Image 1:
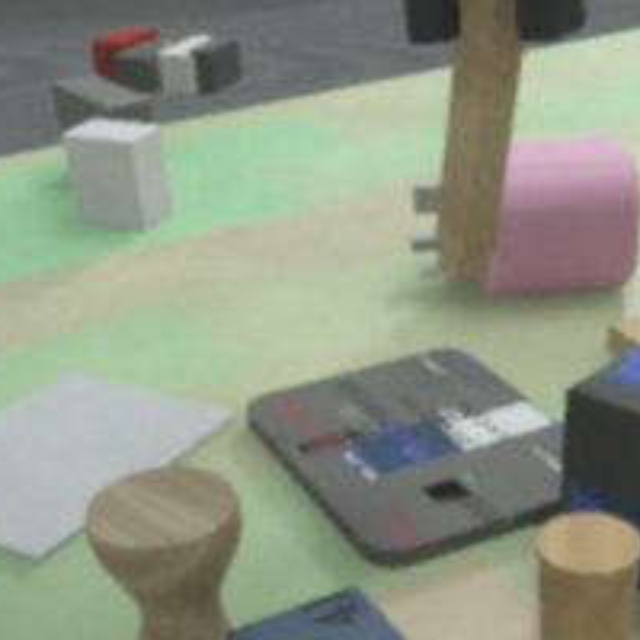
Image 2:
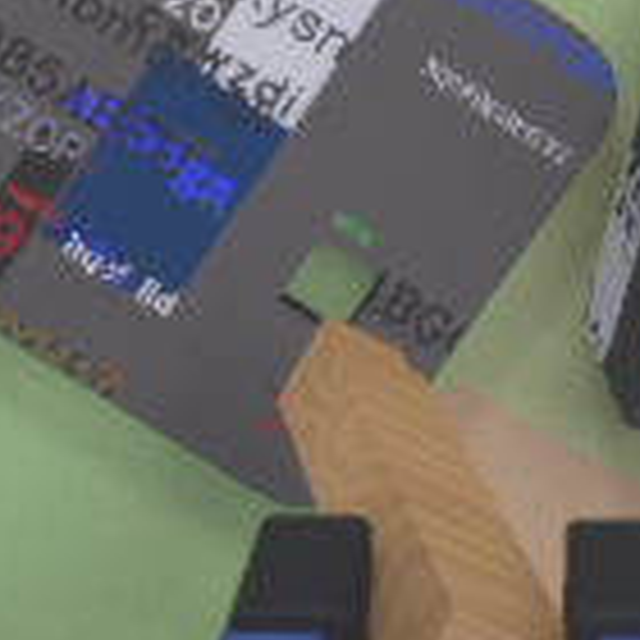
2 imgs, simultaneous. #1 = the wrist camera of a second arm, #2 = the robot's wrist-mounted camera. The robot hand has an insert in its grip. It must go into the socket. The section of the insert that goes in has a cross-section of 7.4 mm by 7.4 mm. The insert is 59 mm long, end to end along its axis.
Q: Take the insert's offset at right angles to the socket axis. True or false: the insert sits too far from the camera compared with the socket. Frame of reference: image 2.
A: False
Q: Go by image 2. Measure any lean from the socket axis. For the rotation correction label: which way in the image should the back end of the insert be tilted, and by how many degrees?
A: Left, 9°
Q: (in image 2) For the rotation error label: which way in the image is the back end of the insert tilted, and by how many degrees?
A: Right, 9°
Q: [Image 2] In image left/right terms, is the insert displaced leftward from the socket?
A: No
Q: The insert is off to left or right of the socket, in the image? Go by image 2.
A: Right
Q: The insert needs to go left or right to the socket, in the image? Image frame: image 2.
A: Left
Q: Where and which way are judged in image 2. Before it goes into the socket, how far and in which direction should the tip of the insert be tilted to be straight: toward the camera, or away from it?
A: 2° away from the camera
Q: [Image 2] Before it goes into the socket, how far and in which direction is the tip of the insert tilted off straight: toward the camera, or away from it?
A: 2° toward the camera
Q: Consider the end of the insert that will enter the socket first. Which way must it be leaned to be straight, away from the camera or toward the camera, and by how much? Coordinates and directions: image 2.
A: Away from the camera, 2°
